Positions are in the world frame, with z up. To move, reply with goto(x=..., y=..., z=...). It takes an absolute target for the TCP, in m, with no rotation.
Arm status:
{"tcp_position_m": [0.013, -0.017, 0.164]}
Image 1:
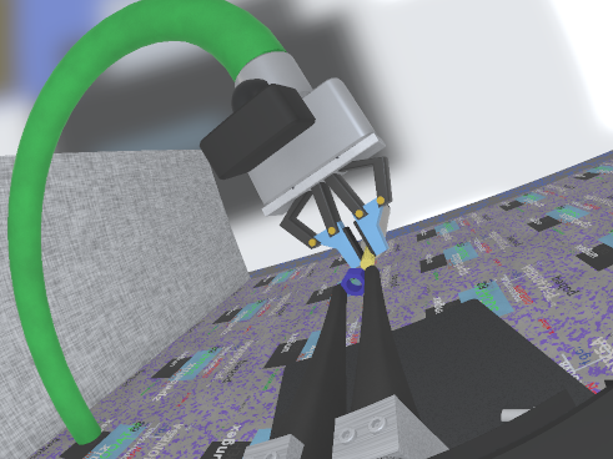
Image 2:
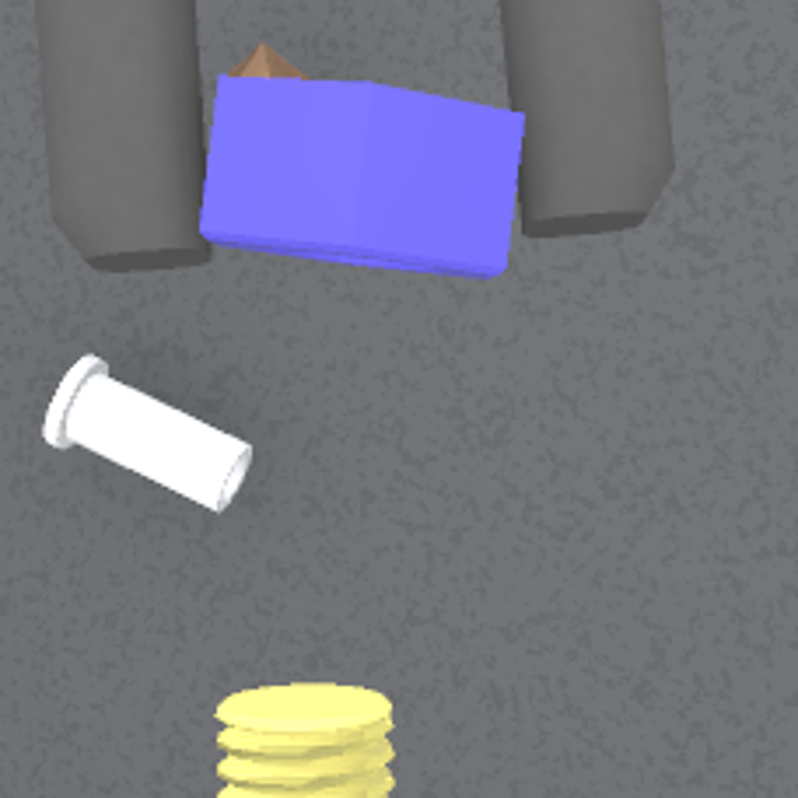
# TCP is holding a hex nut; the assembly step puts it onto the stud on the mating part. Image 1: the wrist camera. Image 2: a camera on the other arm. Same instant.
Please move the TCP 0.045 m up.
goto(x=0.013, y=-0.017, z=0.209)
